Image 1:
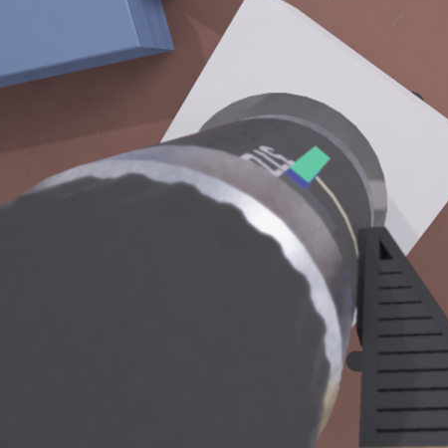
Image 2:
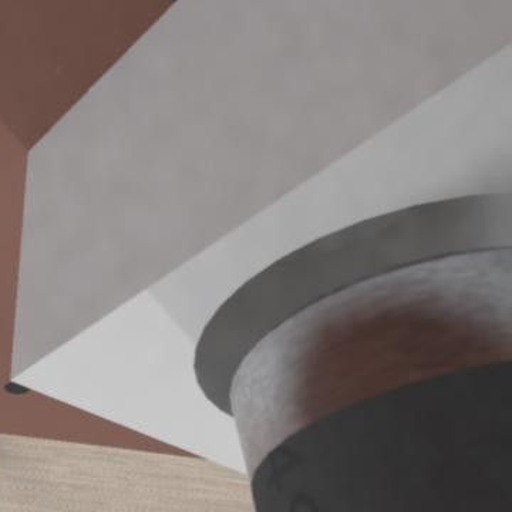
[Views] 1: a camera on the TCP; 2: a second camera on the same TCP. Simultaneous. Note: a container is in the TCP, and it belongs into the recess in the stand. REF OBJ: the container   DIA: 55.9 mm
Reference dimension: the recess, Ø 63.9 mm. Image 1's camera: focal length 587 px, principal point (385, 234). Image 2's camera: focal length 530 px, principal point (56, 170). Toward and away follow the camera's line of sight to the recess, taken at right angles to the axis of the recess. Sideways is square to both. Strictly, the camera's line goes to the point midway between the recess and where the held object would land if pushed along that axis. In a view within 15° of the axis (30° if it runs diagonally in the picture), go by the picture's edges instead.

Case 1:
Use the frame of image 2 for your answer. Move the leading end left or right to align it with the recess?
Left
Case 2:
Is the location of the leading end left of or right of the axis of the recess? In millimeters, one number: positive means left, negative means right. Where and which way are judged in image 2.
-1
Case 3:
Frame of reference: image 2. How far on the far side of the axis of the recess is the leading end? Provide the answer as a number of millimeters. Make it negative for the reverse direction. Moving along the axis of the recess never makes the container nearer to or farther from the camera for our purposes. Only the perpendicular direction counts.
-2
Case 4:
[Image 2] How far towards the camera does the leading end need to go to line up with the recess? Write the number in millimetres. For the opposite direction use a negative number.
-2
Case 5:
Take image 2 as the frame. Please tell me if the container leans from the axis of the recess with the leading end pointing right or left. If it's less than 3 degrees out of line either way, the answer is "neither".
neither
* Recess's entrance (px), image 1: (282, 200)
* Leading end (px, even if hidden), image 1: (280, 209)
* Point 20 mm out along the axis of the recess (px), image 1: (266, 216)
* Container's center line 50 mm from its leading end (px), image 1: (232, 261)
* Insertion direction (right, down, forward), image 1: [0.04, -0.27, 0.96]
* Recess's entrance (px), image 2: (406, 346)
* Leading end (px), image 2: (425, 366)
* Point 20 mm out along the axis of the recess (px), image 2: (486, 492)
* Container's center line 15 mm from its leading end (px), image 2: (488, 480)
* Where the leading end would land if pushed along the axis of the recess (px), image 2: (410, 339)
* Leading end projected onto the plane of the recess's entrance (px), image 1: (283, 206)
